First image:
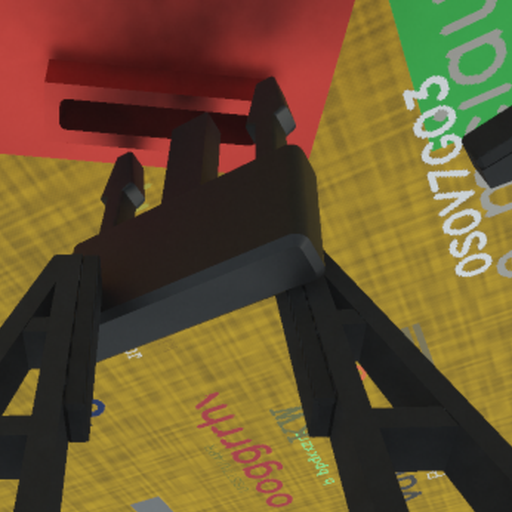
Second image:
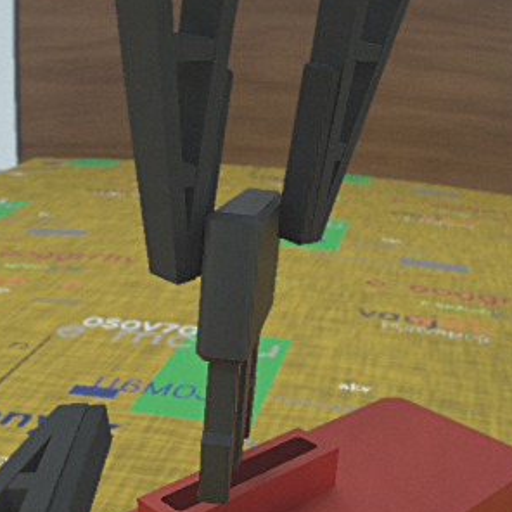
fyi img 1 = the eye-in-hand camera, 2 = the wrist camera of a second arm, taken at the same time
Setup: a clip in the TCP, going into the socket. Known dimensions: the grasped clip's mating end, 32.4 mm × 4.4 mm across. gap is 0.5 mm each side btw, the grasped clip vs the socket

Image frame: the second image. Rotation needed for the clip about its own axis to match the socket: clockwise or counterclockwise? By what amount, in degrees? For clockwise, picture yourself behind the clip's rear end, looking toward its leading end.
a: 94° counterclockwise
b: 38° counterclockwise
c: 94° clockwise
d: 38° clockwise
d
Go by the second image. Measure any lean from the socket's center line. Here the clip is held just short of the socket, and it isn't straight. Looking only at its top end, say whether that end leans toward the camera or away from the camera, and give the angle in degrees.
Away from the camera, 5°
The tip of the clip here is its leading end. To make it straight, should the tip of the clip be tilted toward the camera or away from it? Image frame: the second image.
The tip should be tilted 5° away from the camera.
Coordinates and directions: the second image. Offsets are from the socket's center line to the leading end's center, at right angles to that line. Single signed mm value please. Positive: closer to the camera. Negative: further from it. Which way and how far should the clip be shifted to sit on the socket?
-5.1
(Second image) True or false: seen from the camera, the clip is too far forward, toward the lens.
True
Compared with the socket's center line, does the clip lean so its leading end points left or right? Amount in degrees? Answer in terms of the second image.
left, 3°
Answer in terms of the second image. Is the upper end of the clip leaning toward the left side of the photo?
No
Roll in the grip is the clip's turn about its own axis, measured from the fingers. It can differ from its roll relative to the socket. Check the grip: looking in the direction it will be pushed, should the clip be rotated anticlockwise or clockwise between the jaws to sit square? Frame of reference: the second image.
It should be rotated clockwise between the jaws.
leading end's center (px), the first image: (196, 130)
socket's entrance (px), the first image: (160, 122)
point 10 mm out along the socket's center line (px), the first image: (161, 154)
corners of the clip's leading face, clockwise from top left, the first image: (115, 158), (273, 74), (285, 98), (129, 178)
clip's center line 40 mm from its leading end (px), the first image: (178, 295)
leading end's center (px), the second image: (226, 463)
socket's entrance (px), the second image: (243, 470)
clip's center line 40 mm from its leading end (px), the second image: (248, 220)
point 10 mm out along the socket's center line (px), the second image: (245, 419)
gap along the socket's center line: 4.3 mm
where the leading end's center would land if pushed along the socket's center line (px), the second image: (225, 485)
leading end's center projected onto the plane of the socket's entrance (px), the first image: (195, 117)
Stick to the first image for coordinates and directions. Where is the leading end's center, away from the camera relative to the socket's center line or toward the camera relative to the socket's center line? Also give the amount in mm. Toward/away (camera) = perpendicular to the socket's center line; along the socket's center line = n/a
toward, 0.5 mm
